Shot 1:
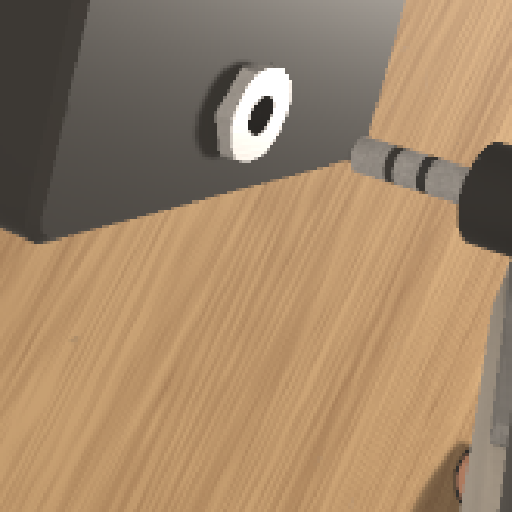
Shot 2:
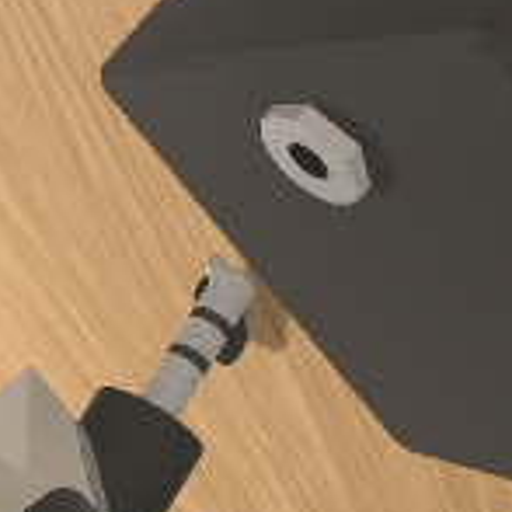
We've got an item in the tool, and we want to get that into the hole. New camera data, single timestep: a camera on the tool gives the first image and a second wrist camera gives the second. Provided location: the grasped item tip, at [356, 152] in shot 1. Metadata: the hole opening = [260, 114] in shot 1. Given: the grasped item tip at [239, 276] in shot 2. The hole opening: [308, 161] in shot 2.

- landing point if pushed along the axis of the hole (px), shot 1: [248, 110]

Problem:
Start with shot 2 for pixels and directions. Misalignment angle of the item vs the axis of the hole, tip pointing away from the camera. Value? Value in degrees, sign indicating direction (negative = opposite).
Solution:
+4

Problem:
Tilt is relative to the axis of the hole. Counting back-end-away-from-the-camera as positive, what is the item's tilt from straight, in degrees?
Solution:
-4 degrees
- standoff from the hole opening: 12 mm
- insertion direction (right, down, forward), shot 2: [0.65, -0.76, 0.10]
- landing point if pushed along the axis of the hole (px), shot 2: [331, 168]
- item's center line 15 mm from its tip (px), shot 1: [495, 196]
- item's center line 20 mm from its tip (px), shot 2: [111, 485]

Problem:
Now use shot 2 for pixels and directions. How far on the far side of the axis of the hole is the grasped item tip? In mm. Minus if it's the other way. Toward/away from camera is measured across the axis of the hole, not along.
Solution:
-2

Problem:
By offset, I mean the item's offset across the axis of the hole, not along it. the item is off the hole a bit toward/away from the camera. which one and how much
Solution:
toward, 2 mm
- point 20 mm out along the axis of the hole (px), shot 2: [152, 343]

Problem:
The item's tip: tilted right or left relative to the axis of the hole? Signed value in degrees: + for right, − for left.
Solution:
-9

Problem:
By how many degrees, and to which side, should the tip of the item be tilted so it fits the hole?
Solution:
9° to the right

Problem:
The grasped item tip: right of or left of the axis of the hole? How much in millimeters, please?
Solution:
right, 2 mm
